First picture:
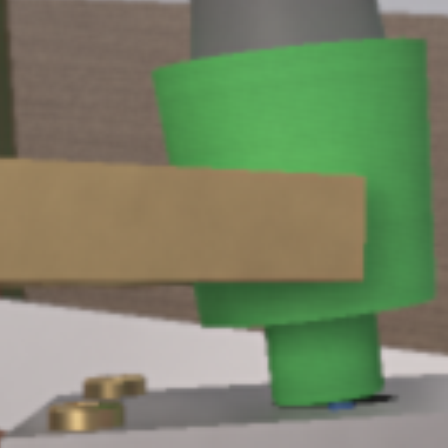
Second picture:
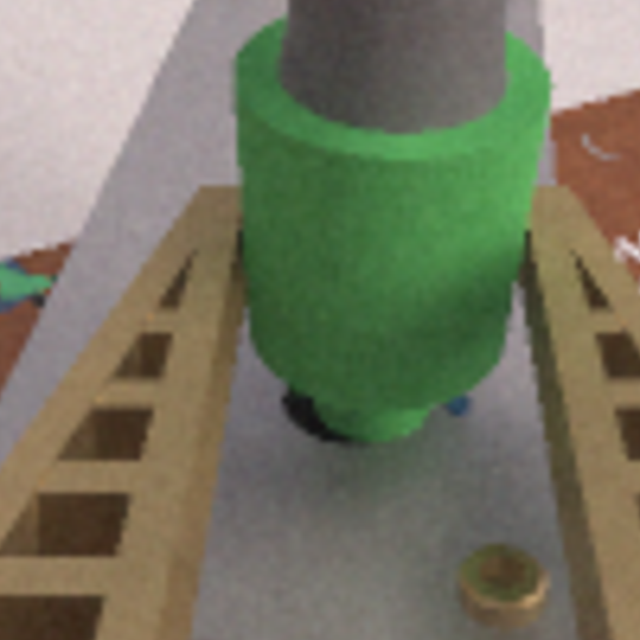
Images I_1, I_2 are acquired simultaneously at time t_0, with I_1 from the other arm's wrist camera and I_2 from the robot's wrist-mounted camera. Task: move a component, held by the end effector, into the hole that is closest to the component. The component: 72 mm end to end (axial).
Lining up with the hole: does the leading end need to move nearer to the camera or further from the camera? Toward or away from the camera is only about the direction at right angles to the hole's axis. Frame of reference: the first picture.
further
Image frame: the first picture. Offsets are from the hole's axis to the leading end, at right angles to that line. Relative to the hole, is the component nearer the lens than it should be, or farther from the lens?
Nearer
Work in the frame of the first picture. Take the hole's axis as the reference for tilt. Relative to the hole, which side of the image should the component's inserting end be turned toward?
Left
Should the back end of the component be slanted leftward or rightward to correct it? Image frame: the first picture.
It should be slanted rightward.
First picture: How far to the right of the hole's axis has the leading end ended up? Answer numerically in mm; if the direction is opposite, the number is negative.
0
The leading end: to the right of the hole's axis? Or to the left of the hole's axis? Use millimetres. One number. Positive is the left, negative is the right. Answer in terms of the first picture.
0
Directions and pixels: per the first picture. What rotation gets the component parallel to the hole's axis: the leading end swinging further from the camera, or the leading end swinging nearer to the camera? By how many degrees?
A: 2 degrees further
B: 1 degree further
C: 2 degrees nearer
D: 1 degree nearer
C
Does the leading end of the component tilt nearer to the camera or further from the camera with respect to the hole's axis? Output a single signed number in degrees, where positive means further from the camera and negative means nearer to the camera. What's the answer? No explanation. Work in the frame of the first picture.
2
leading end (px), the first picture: [329, 396]
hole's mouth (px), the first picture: [335, 401]
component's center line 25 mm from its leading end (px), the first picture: [292, 80]
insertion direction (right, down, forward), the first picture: [0.05, 0.99, -0.09]
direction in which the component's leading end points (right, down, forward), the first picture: [0.12, 0.99, -0.05]
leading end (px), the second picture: [372, 400]
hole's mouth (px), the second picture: [351, 400]
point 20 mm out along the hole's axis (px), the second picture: [356, 151]
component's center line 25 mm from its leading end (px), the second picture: [391, 97]
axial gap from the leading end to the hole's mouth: 0 mm
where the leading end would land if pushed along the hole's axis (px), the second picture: [372, 406]
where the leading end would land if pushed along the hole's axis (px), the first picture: [329, 402]
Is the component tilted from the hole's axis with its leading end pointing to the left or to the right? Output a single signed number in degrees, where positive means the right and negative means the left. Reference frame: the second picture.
-2
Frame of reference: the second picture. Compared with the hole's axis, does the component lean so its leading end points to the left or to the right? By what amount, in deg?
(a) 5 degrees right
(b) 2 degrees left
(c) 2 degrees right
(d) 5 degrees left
b
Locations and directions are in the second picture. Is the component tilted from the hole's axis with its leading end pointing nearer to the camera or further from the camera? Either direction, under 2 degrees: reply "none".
further
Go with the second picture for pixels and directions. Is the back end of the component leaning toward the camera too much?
Yes
